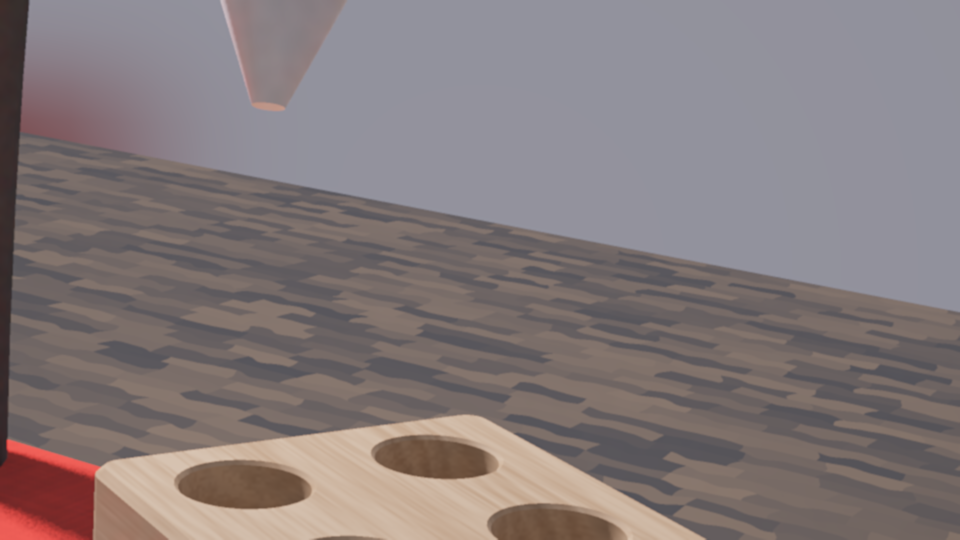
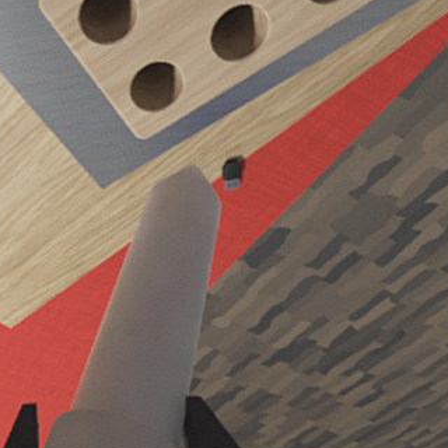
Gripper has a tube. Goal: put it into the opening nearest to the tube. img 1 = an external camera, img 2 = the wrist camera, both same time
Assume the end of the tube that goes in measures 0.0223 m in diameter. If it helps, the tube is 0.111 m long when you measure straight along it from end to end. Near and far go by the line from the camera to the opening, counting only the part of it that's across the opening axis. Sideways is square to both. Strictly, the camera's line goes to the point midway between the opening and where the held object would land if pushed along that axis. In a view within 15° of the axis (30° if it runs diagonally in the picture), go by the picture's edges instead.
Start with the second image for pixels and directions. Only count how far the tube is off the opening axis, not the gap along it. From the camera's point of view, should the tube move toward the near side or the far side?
Toward the far side.
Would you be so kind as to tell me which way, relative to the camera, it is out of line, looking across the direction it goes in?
Toward the camera
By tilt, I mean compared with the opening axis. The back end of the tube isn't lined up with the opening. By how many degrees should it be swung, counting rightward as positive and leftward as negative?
+19°
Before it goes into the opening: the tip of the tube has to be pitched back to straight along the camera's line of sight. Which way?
Toward the lens
